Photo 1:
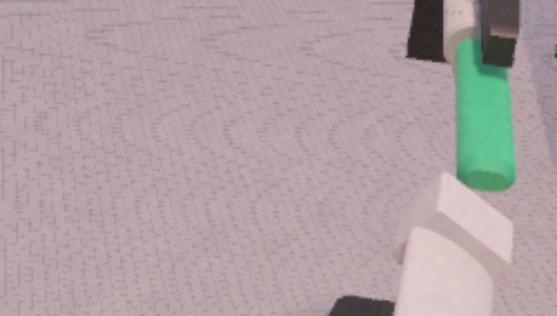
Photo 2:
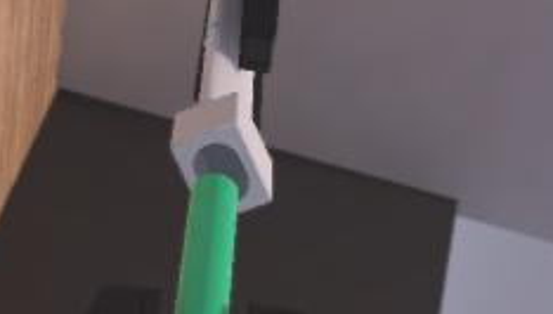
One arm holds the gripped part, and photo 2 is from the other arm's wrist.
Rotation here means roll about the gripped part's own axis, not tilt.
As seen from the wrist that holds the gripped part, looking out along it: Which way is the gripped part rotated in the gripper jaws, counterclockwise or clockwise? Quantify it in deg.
31° clockwise
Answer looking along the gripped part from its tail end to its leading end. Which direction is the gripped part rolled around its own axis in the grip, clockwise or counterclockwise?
Clockwise
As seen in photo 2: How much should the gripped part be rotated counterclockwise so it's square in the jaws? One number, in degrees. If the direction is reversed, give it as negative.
-31
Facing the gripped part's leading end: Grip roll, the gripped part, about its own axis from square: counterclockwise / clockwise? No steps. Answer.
Counterclockwise
